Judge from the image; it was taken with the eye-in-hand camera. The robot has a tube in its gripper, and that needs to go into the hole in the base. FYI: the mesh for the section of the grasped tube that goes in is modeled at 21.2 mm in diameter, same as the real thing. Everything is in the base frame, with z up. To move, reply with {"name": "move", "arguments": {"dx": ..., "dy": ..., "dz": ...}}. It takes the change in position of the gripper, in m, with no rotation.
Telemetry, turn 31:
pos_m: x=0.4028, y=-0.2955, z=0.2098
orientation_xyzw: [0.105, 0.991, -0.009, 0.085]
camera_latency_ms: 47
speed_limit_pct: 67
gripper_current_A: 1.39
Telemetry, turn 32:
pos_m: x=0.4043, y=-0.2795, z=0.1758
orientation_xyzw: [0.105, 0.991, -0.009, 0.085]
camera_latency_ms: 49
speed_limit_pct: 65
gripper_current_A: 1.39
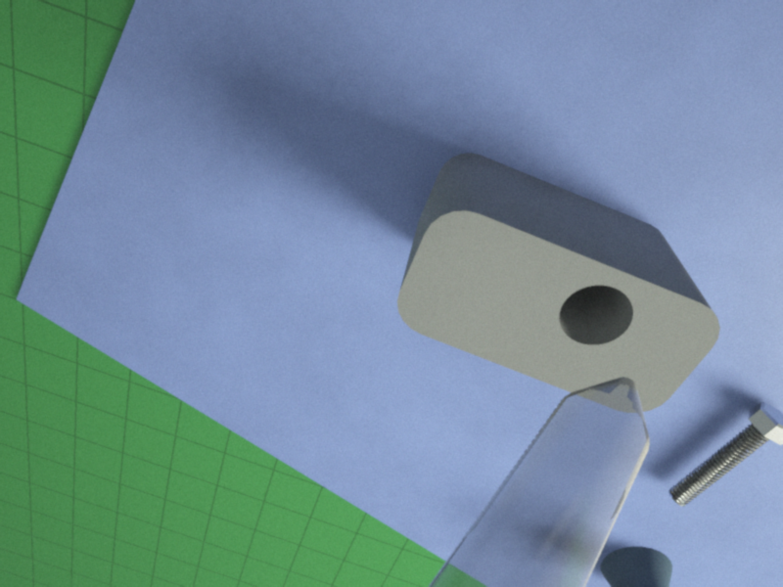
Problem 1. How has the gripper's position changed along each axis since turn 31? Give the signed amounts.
x=0.0015, y=0.0160, z=-0.0340

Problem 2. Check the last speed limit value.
65%

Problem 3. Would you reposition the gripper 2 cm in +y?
{"name": "move", "arguments": {"dx": 0.0000, "dy": 0.0200, "dz": 0.0000}}
